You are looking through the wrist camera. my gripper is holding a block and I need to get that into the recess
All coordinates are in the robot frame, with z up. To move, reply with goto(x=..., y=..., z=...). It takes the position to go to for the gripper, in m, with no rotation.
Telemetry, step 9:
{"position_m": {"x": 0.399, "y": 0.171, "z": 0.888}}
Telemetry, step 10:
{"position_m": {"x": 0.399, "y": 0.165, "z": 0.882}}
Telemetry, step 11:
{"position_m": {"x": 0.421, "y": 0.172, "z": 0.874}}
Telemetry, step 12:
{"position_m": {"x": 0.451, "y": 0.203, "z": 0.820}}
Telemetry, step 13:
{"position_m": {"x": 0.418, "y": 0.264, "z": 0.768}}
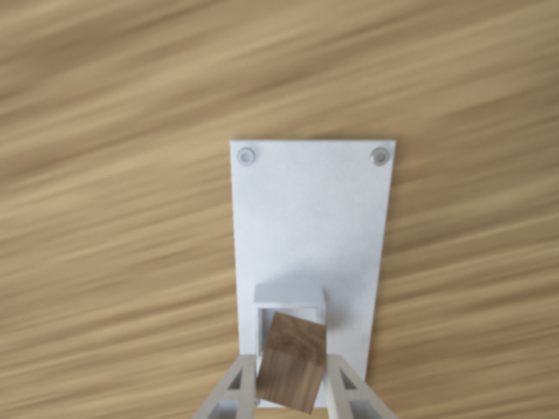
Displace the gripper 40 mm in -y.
goto(x=0.418, y=0.224, z=0.768)
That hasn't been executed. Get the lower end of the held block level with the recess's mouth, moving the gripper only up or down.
goto(x=0.418, y=0.264, z=0.757)
